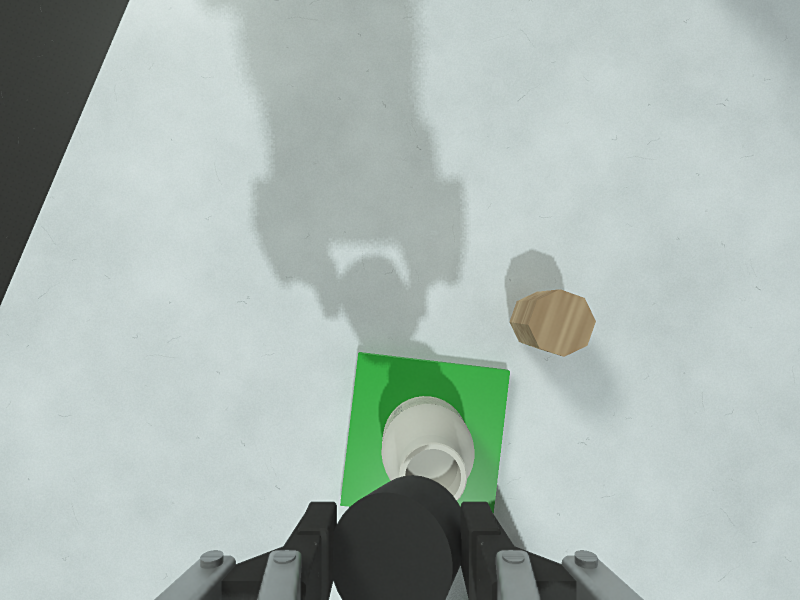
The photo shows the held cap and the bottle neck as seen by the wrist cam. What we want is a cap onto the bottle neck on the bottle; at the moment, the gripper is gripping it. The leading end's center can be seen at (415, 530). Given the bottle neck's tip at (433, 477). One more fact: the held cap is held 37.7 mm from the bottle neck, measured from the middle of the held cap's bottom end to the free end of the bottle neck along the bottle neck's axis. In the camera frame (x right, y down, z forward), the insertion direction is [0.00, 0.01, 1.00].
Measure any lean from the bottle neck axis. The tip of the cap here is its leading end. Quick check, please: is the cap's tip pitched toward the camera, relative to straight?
No
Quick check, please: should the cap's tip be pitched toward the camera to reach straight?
Yes
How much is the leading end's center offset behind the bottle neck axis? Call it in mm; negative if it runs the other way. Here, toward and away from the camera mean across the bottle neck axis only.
+2
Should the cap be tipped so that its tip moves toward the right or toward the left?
Its tip should move toward the left.
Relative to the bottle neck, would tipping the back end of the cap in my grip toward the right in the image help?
Yes
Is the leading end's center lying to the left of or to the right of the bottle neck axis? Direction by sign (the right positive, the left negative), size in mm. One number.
-8
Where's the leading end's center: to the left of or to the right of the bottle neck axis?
left
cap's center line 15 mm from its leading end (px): (401, 545)
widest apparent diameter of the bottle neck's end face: 66 px
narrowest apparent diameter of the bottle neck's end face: 65 px
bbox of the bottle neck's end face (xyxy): [400, 444, 465, 510]
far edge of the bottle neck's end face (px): (437, 509)
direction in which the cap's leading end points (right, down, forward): [0.27, 0.18, 0.95]
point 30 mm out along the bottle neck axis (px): (439, 510)
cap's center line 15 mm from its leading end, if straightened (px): (416, 556)
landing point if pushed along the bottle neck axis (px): (411, 484)
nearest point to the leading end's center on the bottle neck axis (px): (442, 521)
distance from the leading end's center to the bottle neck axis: 9 mm
